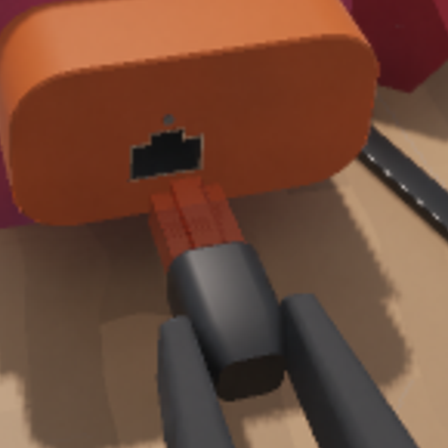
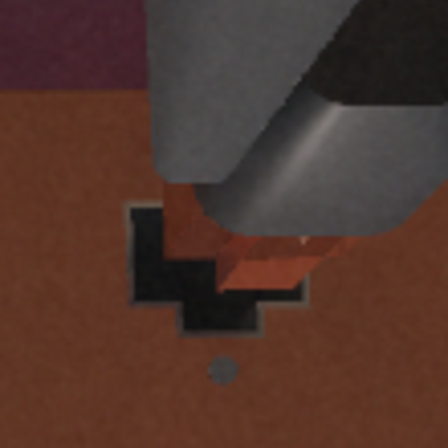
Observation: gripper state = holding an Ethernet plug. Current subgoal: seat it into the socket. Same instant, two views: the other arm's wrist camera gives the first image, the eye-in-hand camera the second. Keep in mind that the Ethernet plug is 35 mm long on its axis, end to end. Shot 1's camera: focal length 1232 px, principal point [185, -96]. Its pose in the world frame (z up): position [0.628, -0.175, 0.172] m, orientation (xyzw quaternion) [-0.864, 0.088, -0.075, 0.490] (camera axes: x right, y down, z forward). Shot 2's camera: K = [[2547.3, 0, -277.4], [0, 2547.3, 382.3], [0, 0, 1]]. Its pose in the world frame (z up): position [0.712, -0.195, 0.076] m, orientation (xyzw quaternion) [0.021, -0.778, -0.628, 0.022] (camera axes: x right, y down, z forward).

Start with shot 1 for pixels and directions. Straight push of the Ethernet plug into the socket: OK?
Yes. It's lined up and straight, so slide it straight in.
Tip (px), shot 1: [183, 202]
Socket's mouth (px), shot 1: [166, 157]
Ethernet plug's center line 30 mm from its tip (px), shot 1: [241, 350]
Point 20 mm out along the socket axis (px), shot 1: [199, 244]
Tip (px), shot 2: [249, 210]
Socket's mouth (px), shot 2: [216, 254]
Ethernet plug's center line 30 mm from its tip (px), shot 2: [366, 60]
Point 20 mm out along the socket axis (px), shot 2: [280, 171]
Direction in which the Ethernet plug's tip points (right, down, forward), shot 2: [-0.01, 0.21, 0.98]
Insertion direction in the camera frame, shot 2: [-0.01, 0.21, 0.98]
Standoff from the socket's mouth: 1.08 cm
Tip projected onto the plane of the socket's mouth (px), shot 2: [217, 253]
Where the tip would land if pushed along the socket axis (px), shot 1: [166, 158]

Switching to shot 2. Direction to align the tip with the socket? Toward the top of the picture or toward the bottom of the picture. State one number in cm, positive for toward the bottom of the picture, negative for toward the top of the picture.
0.01
